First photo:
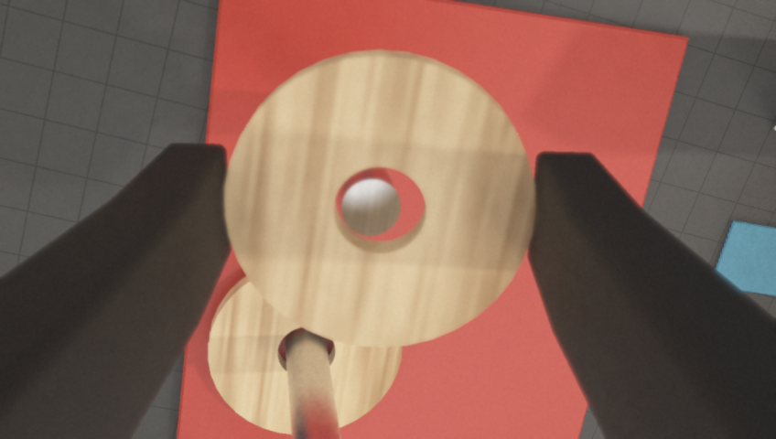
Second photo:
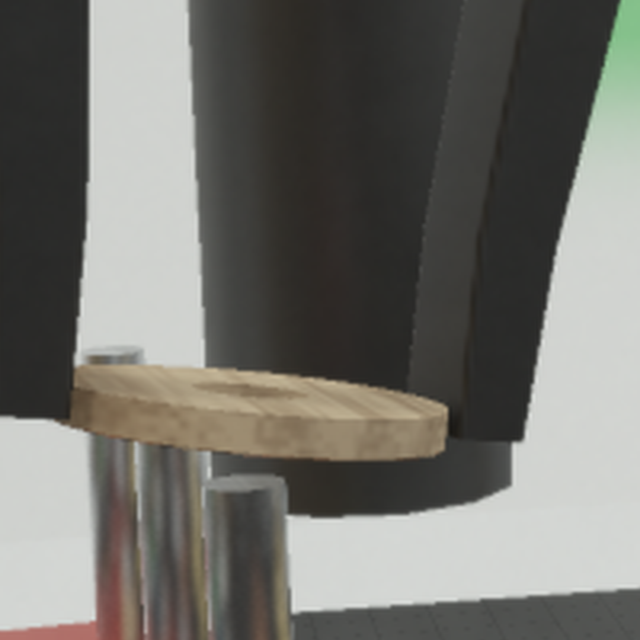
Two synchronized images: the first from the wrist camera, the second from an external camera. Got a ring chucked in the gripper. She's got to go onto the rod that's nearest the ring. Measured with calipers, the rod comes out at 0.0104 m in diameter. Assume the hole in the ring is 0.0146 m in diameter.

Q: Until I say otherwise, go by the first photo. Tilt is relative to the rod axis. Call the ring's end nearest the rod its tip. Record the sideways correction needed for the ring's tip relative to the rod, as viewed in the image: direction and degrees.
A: Left, 8°

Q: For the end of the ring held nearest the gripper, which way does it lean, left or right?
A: left

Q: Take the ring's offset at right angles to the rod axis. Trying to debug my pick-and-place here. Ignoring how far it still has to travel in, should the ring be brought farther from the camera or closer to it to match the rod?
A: Farther

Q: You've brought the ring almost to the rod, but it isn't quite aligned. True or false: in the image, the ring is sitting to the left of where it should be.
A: False

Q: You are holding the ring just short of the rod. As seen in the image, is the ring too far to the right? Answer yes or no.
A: Yes

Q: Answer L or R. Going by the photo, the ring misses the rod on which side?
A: R
